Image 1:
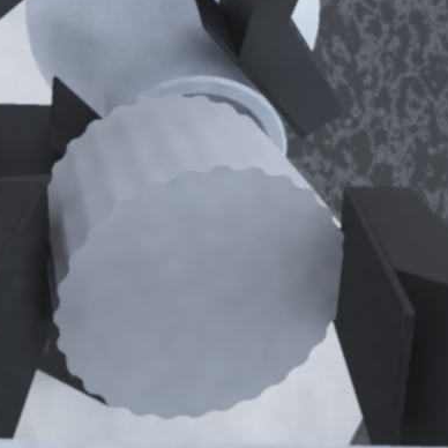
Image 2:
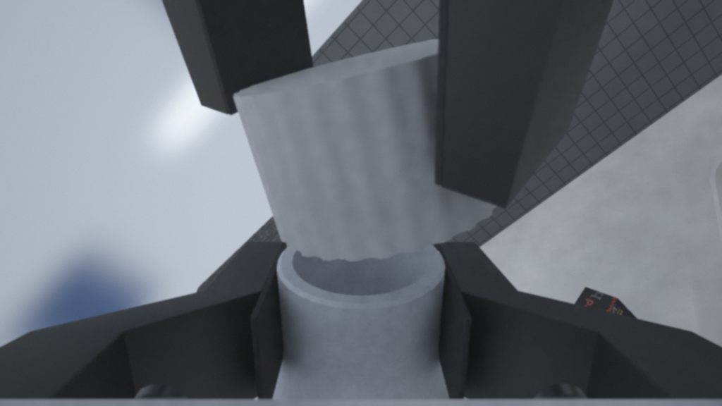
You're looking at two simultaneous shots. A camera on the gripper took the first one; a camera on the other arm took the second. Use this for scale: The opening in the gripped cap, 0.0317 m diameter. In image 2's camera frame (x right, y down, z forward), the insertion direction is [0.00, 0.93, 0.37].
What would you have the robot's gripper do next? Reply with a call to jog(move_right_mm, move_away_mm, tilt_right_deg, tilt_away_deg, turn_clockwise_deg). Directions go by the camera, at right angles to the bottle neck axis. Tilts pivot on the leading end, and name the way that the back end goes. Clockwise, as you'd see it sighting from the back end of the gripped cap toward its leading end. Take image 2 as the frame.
jog(-4.7, 3.1, 13, 1, 0)
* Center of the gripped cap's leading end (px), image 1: [166, 208]
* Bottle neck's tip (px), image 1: [195, 158]
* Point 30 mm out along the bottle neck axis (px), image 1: [217, 291]
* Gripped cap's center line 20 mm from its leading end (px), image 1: [202, 288]
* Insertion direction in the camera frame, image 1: [-0.08, -0.53, 0.84]
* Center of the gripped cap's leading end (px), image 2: [388, 201]
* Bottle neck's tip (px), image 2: [361, 257]
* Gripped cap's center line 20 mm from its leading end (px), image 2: [361, 81]
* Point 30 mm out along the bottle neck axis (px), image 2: [361, 90]
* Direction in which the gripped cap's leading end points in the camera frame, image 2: [0.22, 0.90, 0.36]
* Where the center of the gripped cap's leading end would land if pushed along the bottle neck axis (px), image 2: [386, 265]
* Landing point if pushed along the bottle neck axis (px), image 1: [162, 161]
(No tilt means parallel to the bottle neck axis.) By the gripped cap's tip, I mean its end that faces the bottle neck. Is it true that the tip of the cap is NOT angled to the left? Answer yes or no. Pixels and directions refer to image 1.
no
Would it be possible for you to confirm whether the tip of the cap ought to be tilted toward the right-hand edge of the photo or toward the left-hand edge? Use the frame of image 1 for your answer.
It ought to be tilted toward the right-hand edge.
